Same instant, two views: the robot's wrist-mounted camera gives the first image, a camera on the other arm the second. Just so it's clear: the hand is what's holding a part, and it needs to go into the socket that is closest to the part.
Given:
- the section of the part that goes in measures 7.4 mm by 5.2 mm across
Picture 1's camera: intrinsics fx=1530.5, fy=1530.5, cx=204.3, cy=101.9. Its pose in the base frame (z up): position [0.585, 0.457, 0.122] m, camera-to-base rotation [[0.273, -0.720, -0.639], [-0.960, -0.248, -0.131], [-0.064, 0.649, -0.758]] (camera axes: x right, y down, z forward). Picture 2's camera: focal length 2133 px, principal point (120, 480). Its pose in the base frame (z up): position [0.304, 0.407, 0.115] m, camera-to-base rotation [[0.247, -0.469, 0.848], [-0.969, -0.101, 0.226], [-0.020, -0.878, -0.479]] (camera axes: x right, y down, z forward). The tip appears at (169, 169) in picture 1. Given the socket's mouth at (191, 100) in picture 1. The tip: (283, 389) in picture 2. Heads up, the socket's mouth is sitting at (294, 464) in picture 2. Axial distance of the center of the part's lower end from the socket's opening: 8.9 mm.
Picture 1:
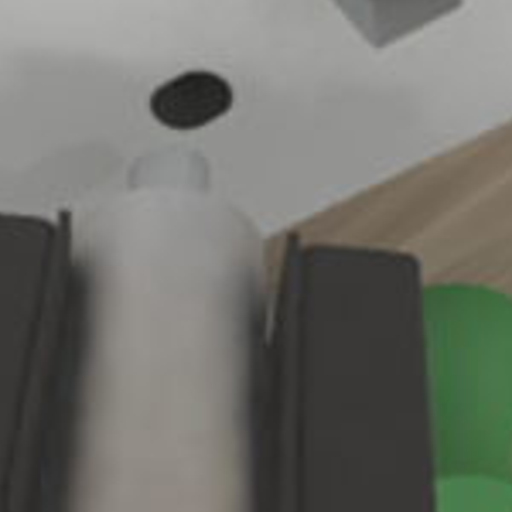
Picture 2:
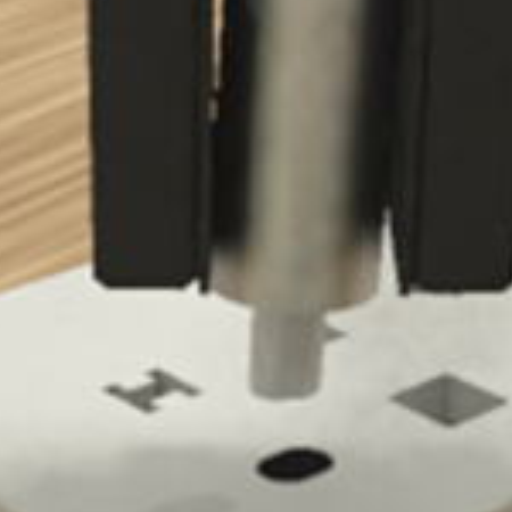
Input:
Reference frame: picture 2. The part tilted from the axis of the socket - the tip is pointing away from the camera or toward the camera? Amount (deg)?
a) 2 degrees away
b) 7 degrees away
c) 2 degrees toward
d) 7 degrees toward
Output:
c

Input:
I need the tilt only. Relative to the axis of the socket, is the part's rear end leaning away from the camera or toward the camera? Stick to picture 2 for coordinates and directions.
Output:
Away

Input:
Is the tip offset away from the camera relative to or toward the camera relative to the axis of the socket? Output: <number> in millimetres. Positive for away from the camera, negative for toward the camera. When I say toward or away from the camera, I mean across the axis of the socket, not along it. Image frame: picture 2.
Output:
-0.8

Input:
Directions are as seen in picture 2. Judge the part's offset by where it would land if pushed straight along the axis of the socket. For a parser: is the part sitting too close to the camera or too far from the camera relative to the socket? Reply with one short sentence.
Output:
It is too close to the camera.

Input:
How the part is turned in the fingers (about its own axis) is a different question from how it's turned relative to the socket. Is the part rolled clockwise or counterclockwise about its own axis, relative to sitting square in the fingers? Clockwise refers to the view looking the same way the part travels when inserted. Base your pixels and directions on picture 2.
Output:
Counterclockwise

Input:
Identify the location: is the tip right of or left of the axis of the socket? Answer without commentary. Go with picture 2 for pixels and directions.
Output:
Left

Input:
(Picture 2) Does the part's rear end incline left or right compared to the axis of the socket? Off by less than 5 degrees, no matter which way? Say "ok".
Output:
ok

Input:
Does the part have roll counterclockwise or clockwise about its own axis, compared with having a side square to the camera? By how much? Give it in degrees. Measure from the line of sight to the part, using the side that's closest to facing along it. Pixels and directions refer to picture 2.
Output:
Counterclockwise, 20 degrees

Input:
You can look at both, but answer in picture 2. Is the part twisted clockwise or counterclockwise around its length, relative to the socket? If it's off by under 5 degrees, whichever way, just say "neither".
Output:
Clockwise
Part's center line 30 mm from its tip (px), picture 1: (159, 432)
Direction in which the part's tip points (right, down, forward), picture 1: [0.01, -0.63, 0.78]
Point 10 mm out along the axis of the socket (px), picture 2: (296, 376)
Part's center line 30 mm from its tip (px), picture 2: (306, 95)
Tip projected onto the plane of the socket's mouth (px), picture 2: (282, 468)
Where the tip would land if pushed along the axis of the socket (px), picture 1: (177, 105)

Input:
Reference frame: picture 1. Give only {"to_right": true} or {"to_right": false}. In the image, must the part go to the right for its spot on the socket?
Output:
{"to_right": true}

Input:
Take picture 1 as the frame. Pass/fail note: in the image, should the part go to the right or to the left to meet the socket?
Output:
To the right

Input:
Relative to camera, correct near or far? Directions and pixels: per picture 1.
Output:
Near

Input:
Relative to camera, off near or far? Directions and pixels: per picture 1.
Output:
Far

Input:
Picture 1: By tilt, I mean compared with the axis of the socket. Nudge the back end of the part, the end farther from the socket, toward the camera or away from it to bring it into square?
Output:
Away from it

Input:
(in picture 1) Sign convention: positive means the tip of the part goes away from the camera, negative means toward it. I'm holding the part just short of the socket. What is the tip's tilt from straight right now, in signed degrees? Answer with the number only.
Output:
2
